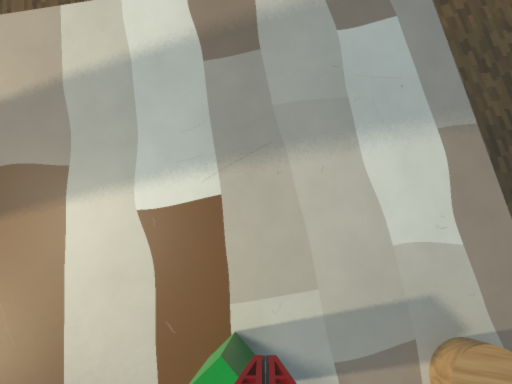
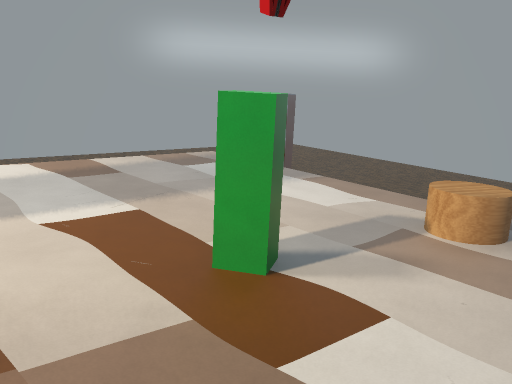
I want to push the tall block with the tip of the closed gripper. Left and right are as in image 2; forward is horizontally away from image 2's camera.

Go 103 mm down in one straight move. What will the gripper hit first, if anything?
The tall block
